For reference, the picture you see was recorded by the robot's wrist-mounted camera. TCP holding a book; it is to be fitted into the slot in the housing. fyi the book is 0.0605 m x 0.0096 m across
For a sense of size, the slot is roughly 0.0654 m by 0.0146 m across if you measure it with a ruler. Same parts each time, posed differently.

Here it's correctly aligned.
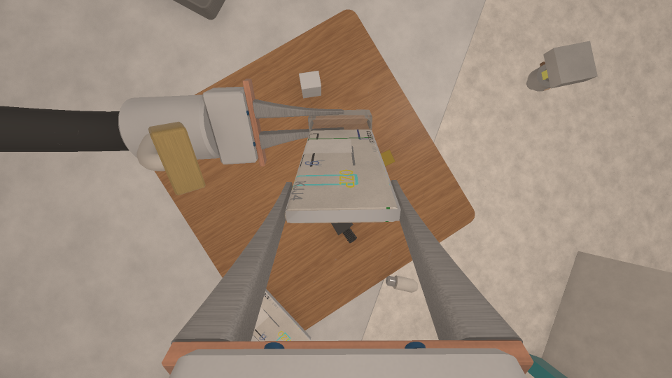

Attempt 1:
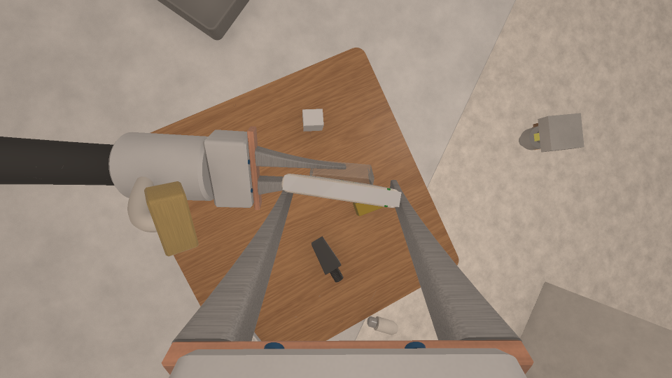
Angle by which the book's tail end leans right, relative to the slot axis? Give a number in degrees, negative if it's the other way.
0
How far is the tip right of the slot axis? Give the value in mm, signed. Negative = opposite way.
0.3
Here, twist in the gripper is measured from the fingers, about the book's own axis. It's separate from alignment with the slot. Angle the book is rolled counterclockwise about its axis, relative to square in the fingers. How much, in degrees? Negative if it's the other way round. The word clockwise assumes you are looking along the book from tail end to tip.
-10
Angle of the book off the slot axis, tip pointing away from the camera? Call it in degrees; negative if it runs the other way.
29
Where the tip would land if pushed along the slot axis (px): [341, 180]

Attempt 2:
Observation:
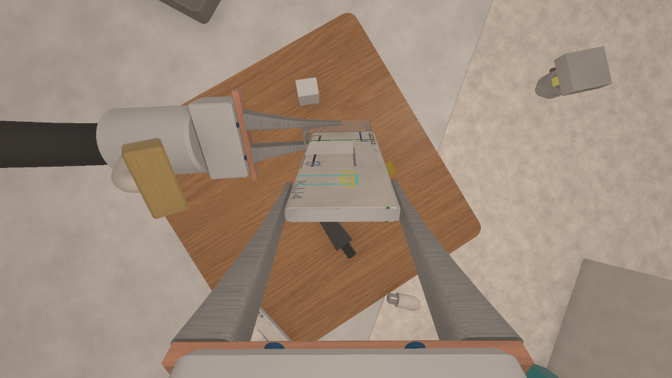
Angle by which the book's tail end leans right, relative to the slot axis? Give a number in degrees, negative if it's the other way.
-1
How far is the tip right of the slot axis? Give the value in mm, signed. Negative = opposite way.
4.9
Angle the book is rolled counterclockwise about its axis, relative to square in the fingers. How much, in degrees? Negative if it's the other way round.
0
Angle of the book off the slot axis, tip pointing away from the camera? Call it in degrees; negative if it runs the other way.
1
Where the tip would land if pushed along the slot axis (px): [342, 135]

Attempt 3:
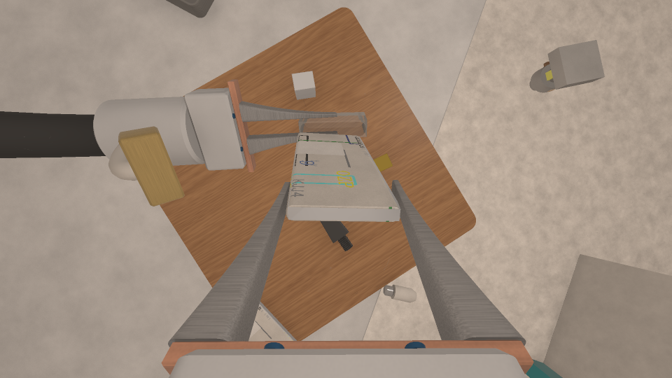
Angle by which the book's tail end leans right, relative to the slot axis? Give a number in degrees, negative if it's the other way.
5
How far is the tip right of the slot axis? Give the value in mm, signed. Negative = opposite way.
-3.3
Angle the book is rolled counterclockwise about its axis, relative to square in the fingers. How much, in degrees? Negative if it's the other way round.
-6
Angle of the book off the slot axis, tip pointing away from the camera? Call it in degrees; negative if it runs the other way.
3
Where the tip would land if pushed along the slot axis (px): [329, 135]

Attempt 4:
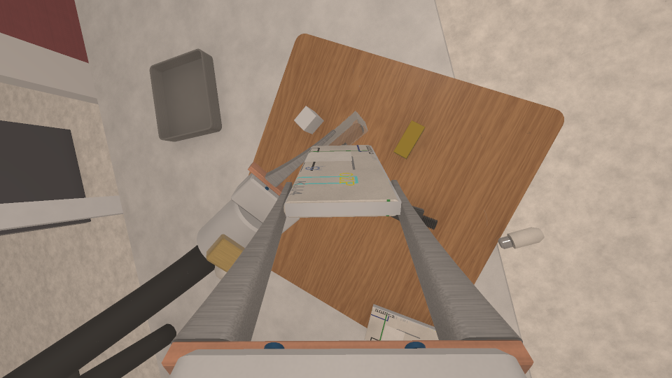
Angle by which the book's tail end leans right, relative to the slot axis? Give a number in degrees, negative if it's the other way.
0
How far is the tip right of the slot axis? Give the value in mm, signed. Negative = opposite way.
2.8
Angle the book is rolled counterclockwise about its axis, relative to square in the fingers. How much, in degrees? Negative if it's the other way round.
0
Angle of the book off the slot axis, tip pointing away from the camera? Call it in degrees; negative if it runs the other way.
9
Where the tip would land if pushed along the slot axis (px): [340, 143]

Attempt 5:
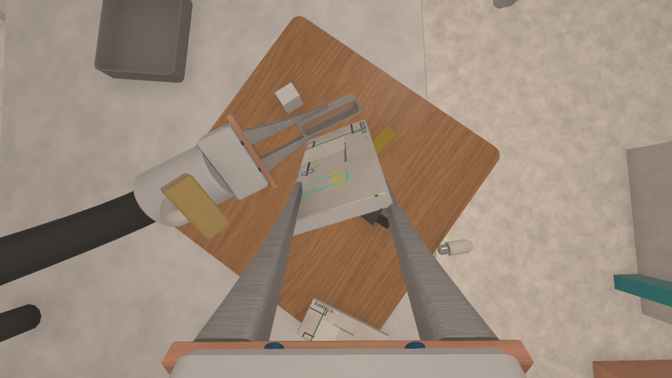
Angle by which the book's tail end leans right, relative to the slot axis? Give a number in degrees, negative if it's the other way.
-7
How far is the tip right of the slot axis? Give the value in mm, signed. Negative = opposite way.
3.3
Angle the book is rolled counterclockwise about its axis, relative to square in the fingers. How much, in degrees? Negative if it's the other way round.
20
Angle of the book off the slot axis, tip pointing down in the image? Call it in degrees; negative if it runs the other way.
-3
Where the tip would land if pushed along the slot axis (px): [333, 126]
